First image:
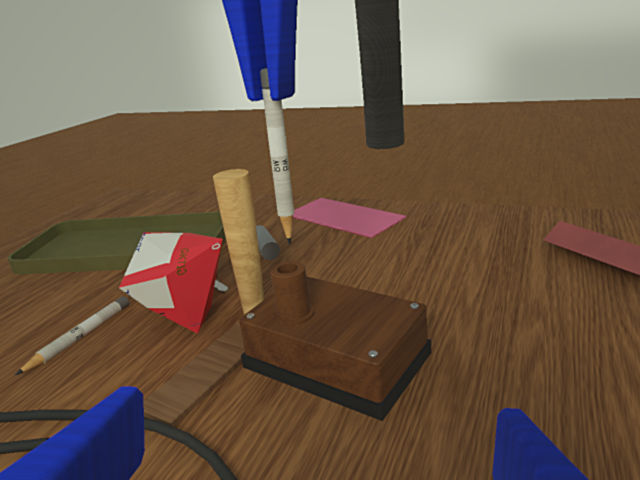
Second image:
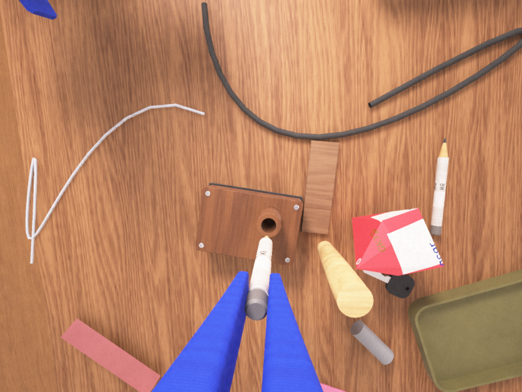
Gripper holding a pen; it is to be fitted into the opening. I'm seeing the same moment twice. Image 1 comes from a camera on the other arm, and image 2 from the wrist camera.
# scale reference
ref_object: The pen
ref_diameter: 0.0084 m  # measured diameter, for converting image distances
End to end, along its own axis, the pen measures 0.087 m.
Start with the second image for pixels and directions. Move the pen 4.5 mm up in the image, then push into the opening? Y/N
No. Swing the pen's back end 2 degrees up in the image, pivoting on its leading end. Then make that move, and push it straight in.
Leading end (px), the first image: (289, 244)
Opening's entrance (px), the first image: (287, 268)
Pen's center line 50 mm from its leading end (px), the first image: (278, 149)
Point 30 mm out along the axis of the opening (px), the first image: (280, 215)
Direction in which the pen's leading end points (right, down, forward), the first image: [0.09, 0.92, 0.38]
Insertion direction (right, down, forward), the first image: [0.10, 0.91, 0.41]
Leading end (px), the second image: (267, 235)
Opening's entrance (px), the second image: (268, 225)
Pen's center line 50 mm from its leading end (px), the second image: (262, 266)
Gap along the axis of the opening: 11.8 mm
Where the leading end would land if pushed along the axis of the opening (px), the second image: (267, 231)
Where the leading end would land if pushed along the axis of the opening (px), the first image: (292, 264)
